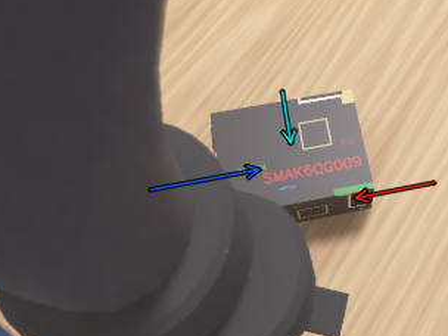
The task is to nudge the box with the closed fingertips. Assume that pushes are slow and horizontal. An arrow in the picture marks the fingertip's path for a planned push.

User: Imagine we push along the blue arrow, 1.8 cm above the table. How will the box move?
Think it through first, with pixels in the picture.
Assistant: The push goes from [150, 189] to [258, 169].
In the picture, it goes mostly right.
The center of mass is at [292, 161].
The push's line passes through the center of mass.
Pushing right, through the center of mass, slides it with almost no turn.
Answer: It slides along with almost no turn.
